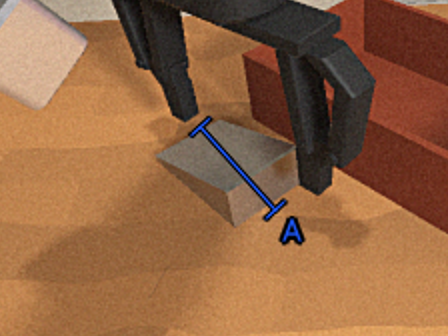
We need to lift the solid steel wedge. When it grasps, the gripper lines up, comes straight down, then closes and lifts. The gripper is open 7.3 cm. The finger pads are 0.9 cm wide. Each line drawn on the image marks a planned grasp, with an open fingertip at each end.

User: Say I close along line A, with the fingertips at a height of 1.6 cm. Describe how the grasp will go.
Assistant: It slips out of the fingers as they lift.
